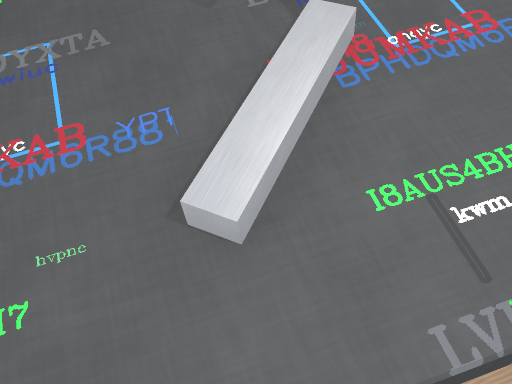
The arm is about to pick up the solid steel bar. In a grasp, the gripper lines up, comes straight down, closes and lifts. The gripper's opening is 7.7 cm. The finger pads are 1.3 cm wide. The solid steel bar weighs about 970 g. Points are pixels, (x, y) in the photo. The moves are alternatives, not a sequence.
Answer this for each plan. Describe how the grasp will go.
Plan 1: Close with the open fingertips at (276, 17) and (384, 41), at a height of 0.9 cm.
It swings in the fingers, since they grip too far from its center of mass.
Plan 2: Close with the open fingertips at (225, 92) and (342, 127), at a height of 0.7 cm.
It's held firmly, and lifts cleanly.
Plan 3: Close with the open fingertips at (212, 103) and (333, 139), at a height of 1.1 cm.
It's held firmly, and lifts cleanly.
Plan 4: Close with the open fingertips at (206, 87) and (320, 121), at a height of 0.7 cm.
It's held firmly, and lifts cleanly.
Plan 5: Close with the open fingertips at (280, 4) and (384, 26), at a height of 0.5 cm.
The fingers miss it, and close on air.
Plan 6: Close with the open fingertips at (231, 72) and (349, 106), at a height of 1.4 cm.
It's held firmly, and lifts cleanly.
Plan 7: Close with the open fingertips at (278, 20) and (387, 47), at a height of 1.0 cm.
It swings in the fingers, since they grip too far from its center of mass.
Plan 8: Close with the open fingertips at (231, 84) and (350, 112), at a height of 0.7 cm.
It's held firmly, and lifts cleanly.
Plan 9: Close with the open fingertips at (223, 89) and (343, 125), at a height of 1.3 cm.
It's held firmly, and lifts cleanly.
